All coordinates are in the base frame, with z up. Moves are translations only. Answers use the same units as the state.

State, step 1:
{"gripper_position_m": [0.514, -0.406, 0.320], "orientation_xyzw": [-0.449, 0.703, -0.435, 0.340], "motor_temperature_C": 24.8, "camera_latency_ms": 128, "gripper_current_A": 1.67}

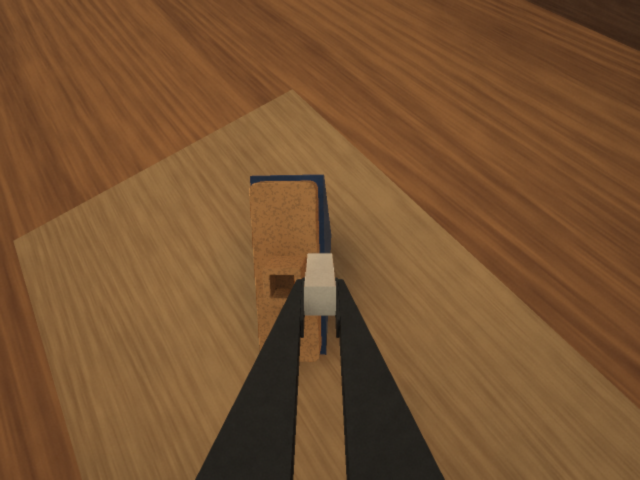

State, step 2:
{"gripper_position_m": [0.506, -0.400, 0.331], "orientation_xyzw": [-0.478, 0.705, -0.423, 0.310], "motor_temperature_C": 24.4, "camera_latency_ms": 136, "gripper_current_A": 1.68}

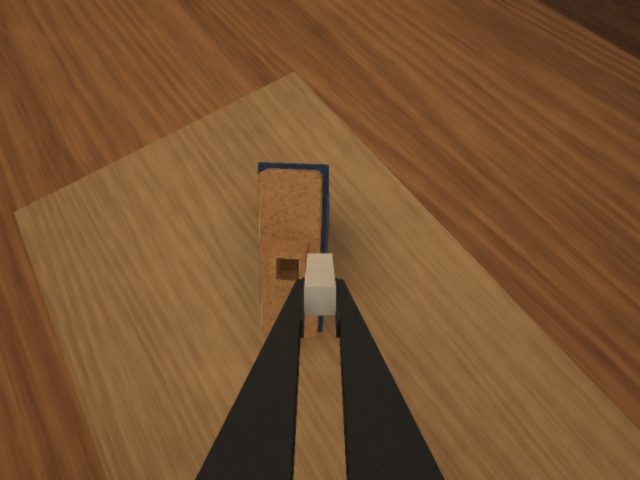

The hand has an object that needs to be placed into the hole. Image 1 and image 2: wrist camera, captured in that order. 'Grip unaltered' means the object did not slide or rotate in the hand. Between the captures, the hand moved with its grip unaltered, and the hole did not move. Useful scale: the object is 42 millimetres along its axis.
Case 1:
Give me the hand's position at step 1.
[0.514, -0.406, 0.320]
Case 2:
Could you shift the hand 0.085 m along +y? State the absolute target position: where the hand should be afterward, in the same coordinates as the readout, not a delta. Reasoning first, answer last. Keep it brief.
Now at [0.506, -0.400, 0.331]
Move by [0.000, 0.085, 0.000]
x: 0.506 + 0.000 = 0.506
y: -0.400 + 0.085 = -0.315
z: 0.331 + 0.000 = 0.331
Final answer: [0.506, -0.315, 0.331]
